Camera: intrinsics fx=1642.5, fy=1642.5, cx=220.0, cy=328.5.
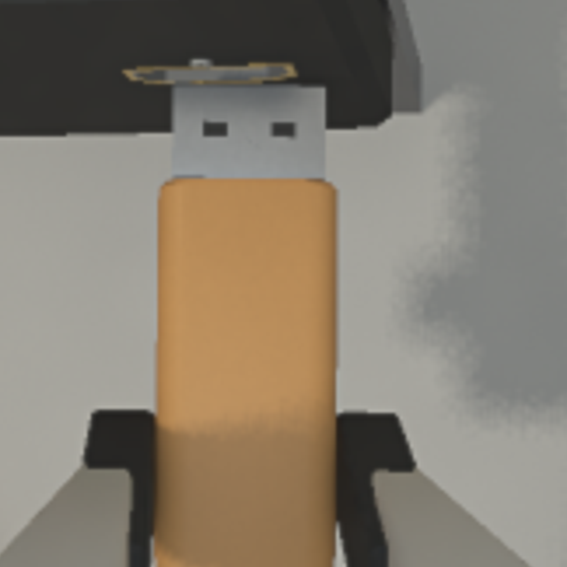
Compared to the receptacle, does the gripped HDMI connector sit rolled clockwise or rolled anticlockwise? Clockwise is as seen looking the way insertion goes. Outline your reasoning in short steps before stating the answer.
Across its tip, its midline runs from x=173, y=87 to x=324, y=89
Matched to the receptacle, that would run from x=175, y=90 to x=323, y=86
So it's rolled about 11° clockwise
Answer: clockwise
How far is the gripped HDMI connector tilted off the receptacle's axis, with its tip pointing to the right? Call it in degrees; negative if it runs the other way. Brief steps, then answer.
Tip at x=248, y=88
30 mm back along its center line: x=246, y=412
If it were straight, that would be at x=246, y=412
The difference has a component of 0.0 px to the left
At about 10.92 px/mm, that's 0.0 / 10.92 = 0.0 mm
Its tail end leans asin(0.0 / 30) = 0° that way
Answer: 0
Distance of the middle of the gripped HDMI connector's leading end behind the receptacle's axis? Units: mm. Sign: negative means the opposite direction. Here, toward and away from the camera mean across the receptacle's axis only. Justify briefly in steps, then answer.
Tip at x=248, y=88, receptacle at x=211, y=74
Gap along the axis ≈ 2.2 mm
Pushed straight in, it lands at x=249, y=65
Its miss has a component of 9.7 px toward the viewer
Scale that way ≈ 2.36 px/mm
Offset = 9.7 / 2.36 = 4.1 mm
Answer: -4.1
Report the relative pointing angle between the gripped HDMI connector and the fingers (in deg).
71
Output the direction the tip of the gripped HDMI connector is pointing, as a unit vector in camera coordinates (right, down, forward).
[0.01, -1.00, 0.06]
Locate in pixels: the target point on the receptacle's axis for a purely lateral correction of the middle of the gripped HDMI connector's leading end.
x=211, y=97
